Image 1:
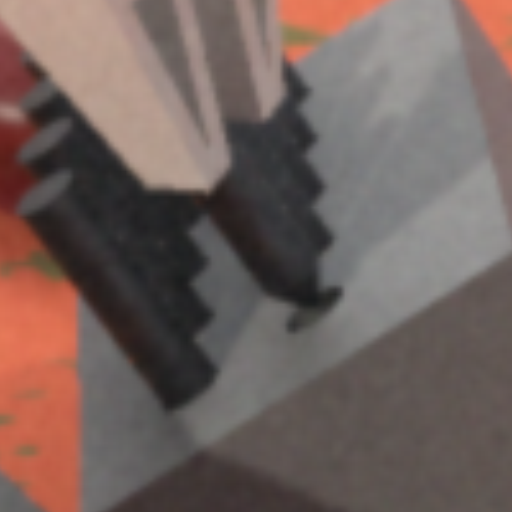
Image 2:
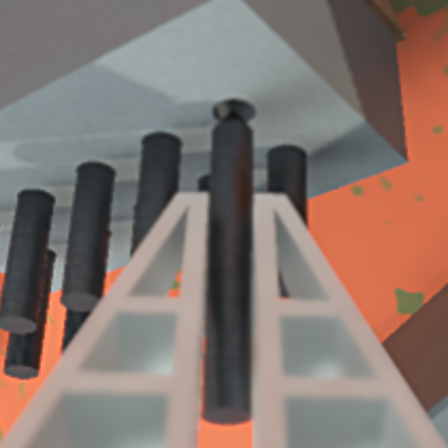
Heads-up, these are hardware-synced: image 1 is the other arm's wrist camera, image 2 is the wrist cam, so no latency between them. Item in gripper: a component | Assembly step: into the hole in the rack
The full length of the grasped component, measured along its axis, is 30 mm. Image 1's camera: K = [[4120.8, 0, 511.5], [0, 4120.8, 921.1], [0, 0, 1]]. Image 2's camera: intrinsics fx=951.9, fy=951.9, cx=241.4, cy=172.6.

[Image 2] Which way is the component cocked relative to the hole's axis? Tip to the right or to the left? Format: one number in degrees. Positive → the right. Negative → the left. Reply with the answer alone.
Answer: 0

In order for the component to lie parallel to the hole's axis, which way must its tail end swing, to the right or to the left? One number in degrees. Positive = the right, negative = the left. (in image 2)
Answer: 0

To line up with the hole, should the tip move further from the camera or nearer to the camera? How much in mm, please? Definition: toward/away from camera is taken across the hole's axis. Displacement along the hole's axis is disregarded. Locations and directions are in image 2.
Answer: 0 mm
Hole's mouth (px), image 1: (314, 309)
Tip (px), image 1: (314, 306)
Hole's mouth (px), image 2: (233, 112)
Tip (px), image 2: (233, 113)
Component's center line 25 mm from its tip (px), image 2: (227, 358)
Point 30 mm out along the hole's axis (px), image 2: (227, 416)
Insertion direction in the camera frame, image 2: [0.01, -0.83, 0.56]
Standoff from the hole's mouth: 0 mm
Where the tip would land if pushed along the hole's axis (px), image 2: (233, 111)
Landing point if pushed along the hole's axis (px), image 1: (315, 308)
